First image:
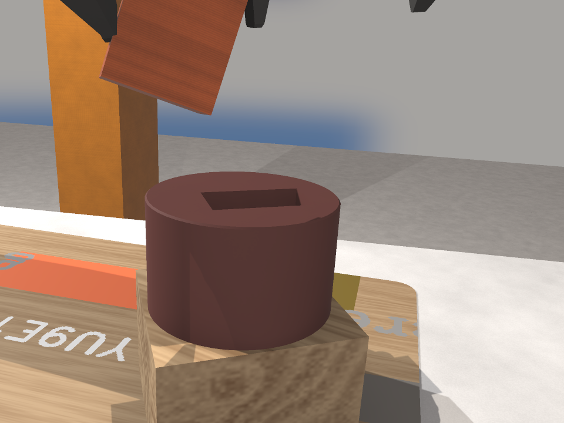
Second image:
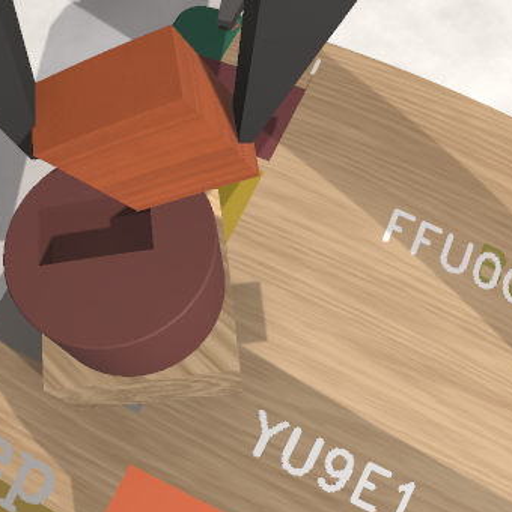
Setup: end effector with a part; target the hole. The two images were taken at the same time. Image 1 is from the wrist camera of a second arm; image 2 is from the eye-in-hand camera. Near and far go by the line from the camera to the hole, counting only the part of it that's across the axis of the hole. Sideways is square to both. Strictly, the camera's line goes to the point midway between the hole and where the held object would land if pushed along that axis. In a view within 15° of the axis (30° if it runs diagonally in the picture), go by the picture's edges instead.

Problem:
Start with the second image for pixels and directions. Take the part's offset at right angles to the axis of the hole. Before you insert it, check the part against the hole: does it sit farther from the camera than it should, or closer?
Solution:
Closer
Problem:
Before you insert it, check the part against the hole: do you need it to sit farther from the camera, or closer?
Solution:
Farther
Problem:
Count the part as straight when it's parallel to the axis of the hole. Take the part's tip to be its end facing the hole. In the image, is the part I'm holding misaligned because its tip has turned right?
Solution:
Yes
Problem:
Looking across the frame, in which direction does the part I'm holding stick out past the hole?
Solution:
To the right.
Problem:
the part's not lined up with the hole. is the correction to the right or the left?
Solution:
to the left
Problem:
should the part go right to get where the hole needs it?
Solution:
no
